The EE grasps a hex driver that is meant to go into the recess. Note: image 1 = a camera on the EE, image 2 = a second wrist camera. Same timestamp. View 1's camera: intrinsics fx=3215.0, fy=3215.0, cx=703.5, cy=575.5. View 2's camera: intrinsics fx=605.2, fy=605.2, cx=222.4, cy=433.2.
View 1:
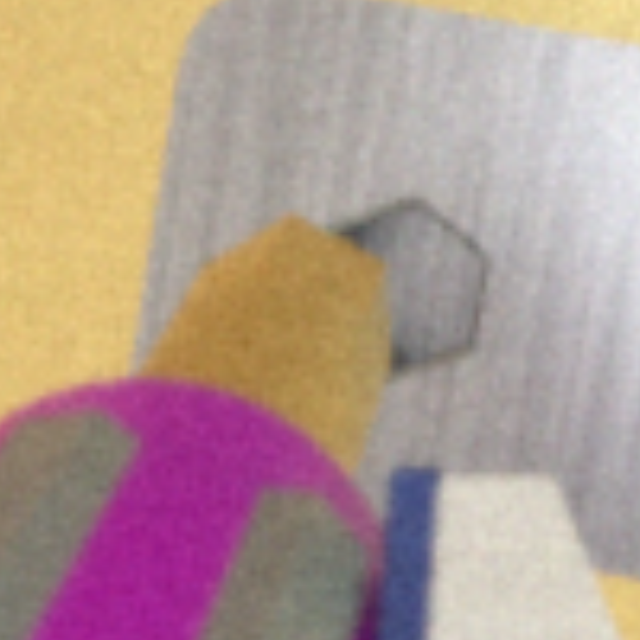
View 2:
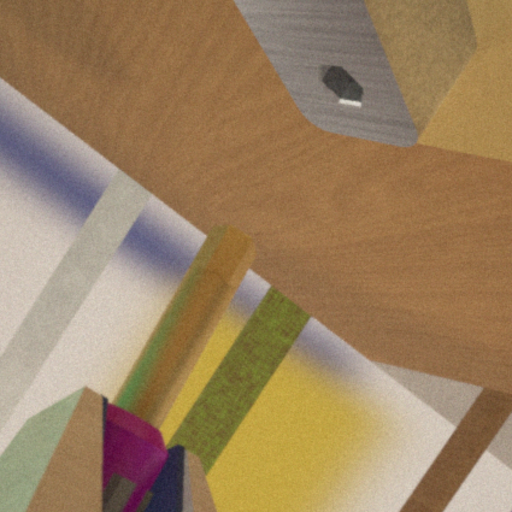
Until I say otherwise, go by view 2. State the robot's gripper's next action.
Tilt the hex driver's rear end 3° left and 11° away from the camera, pivoting on its tip. Turn it 11° clockwise, as seen from its rear end. Shift the hex driver 1 mm right. Then guide it straight in.
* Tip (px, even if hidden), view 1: (299, 311)
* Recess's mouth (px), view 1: (399, 289)
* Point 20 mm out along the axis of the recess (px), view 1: (339, 310)
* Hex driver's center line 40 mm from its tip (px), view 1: (161, 603)
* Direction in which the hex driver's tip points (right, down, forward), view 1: [0.00, -0.33, 0.94]
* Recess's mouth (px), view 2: (340, 85)
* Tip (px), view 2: (236, 237)
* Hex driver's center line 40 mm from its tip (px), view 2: (130, 424)
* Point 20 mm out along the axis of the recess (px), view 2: (279, 179)
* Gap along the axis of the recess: 33 mm
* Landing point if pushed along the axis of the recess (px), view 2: (336, 83)
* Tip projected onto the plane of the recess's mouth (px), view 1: (407, 277)

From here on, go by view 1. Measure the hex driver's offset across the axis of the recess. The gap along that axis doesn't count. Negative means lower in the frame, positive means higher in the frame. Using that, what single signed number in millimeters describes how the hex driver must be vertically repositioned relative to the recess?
-1 mm

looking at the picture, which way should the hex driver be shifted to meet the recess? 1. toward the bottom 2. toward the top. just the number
1
